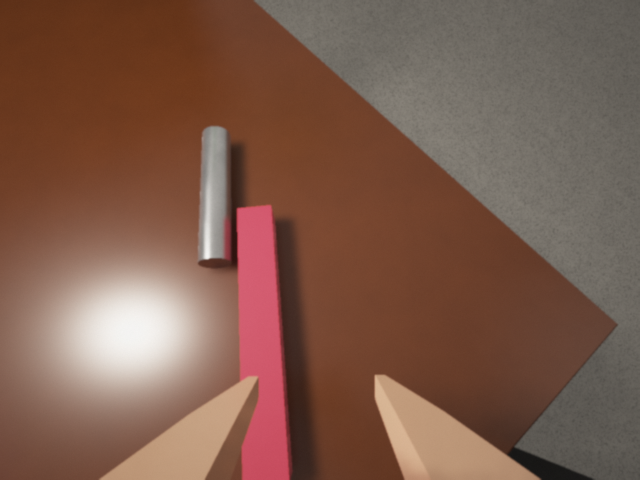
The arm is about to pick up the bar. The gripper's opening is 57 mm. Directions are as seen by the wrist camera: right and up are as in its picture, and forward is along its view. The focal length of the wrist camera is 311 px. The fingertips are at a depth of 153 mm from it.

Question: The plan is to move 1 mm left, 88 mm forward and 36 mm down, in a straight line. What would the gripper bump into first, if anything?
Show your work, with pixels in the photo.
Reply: Path of the gripper's tip: [317, 386] to [316, 379]
Height above the table: 146 mm to 51 mm
Nothing is in the way.
Answer: Nothing

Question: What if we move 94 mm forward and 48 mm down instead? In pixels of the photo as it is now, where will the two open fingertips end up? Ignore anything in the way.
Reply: [282, 391] and [354, 391]

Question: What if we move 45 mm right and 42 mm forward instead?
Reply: [344, 355] and [435, 354]

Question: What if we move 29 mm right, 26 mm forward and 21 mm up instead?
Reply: [318, 329] and [417, 328]

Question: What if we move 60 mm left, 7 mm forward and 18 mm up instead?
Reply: [145, 346] and [256, 345]

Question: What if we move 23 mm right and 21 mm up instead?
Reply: [305, 345] and [420, 344]

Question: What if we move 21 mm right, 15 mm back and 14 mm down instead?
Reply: [300, 433] and [428, 432]

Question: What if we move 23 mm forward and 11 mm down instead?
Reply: [266, 387] and [367, 386]
